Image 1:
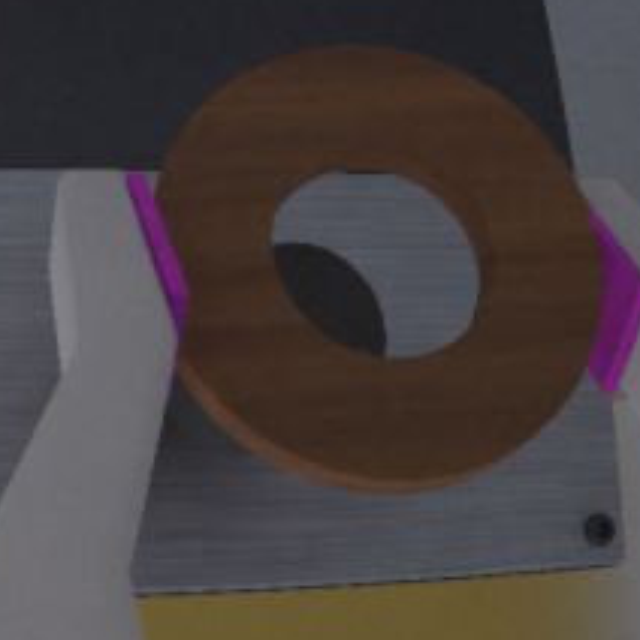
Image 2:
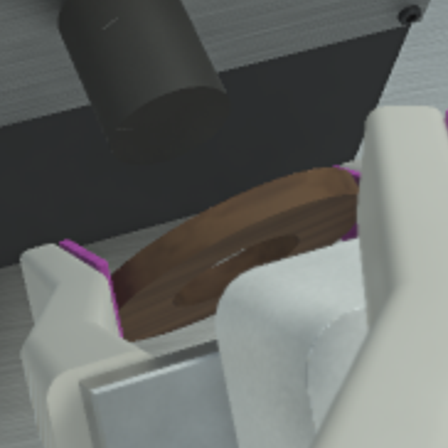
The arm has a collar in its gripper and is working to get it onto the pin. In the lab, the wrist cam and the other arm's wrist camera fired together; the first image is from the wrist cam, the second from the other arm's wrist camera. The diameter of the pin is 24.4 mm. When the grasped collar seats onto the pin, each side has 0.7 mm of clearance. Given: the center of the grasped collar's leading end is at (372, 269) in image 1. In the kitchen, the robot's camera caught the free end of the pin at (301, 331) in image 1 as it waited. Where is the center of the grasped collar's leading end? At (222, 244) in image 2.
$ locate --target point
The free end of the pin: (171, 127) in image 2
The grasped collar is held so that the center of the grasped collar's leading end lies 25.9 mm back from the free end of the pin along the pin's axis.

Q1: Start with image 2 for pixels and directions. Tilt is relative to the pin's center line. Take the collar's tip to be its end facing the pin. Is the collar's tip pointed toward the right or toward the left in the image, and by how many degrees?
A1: Toward the left, 3°
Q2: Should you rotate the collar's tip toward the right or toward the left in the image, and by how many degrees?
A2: Toward the right, 3°
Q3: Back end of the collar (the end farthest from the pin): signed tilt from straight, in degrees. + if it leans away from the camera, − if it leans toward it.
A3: 11°
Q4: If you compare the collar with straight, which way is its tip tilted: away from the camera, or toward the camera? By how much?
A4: Toward the camera, 11 degrees
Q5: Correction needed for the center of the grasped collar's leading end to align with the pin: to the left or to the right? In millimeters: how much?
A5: 0.6 mm right
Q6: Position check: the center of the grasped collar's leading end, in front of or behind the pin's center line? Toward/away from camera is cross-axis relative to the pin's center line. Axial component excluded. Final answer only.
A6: behind
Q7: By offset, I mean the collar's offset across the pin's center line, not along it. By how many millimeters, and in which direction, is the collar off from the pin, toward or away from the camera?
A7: 1.4 mm away from the camera
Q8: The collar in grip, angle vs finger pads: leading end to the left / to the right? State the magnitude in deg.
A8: 7 degrees left
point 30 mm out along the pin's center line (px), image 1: (386, 272)
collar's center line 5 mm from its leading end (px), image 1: (383, 251)
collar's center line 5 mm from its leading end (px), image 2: (234, 267)
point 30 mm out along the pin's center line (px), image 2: (232, 258)
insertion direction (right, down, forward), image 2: [-0.35, -0.82, 0.45]
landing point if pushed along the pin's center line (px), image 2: (169, 131)
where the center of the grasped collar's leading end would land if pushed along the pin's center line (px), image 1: (300, 320)
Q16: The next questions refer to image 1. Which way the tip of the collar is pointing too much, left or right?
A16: It points too much to the right.
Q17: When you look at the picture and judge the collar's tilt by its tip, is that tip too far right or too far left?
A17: The tip is too far right.
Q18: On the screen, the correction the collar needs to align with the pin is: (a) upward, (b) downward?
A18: (b) downward
